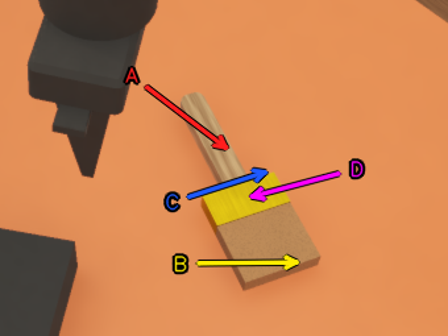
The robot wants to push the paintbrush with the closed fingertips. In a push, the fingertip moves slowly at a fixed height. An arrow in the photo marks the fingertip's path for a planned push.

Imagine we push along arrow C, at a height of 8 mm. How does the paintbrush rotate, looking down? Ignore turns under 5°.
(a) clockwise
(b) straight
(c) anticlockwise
a
